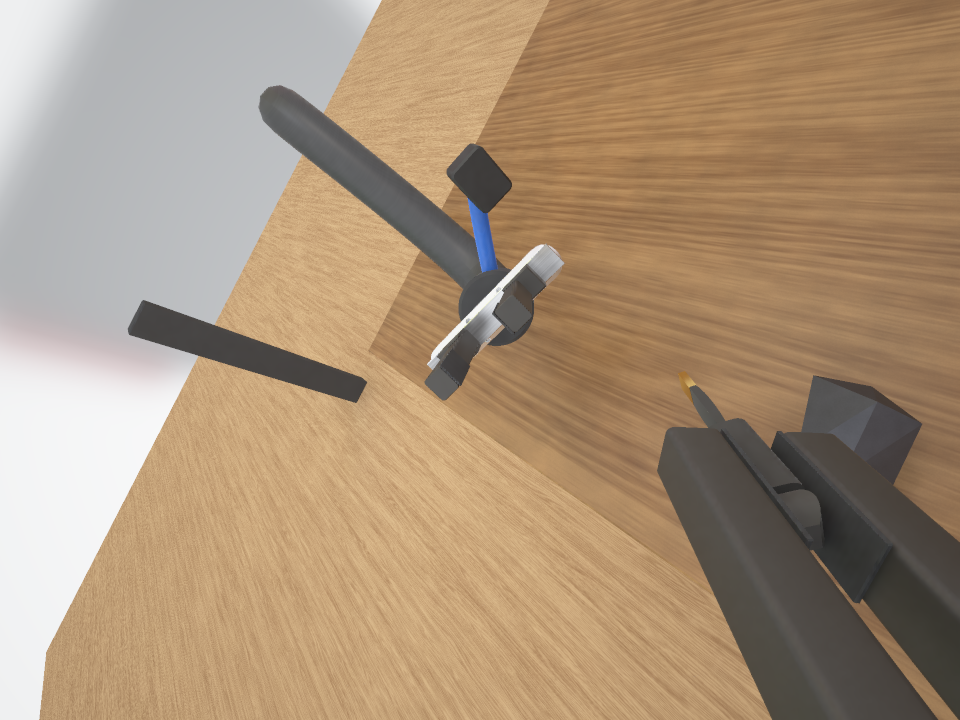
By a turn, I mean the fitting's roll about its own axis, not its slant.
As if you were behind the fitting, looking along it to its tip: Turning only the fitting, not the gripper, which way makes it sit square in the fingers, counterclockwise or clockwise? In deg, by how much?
23° clockwise

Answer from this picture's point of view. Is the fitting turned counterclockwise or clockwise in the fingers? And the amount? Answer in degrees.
23° counterclockwise
